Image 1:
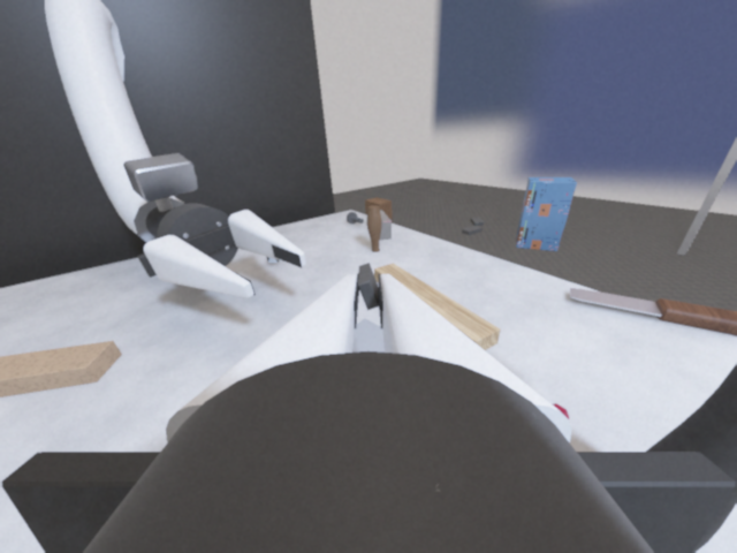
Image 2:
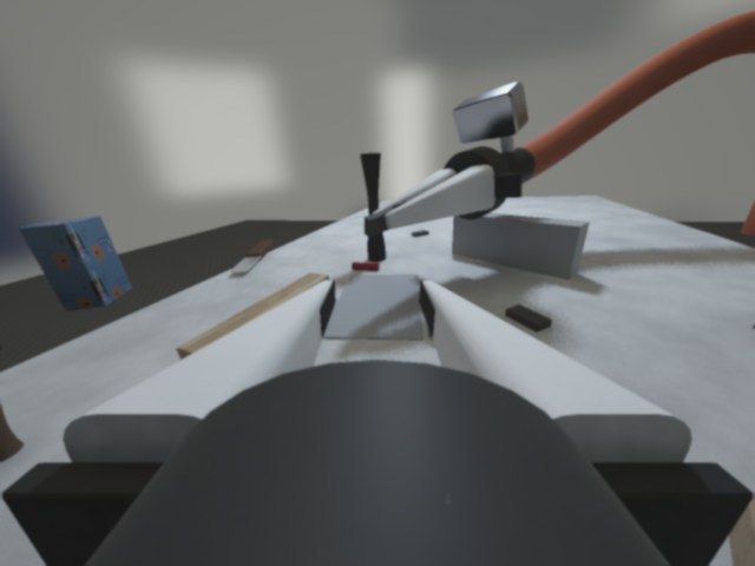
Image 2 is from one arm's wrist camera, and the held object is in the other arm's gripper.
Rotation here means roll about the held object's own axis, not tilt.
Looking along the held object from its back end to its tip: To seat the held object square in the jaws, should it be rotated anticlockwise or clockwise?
clockwise

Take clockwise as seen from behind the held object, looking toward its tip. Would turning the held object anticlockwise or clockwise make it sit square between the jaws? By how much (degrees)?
20° clockwise

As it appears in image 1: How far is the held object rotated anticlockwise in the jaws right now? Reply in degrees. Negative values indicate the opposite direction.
20

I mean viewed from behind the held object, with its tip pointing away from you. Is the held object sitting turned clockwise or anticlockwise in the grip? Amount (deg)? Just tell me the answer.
20° anticlockwise
